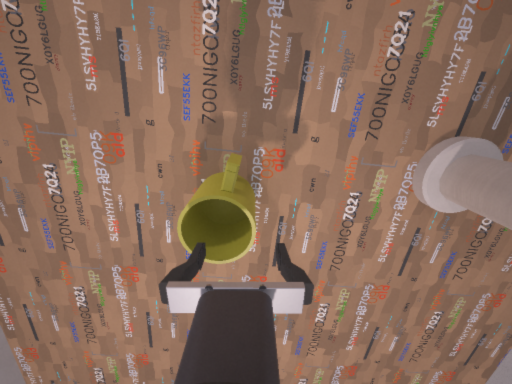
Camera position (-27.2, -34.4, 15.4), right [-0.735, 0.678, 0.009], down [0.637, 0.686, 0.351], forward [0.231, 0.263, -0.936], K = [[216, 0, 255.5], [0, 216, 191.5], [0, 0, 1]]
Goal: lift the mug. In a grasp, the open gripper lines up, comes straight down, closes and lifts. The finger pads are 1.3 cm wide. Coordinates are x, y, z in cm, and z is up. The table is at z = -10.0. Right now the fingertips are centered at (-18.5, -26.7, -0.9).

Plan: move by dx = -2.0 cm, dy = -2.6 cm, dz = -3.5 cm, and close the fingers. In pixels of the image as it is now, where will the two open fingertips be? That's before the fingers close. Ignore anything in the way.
(207, 199) and (270, 200)

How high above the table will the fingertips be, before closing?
5.6 cm

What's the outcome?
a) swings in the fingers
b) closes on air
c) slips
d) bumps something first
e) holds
d

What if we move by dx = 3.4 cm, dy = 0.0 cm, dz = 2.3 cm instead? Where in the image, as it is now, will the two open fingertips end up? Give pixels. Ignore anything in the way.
(172, 288) and (247, 289)

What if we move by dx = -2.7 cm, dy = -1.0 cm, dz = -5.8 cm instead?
(226, 197) and (283, 197)

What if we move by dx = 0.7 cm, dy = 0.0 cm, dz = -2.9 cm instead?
(207, 235) and (268, 236)

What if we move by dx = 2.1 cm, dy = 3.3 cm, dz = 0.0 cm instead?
(216, 282) and (281, 282)
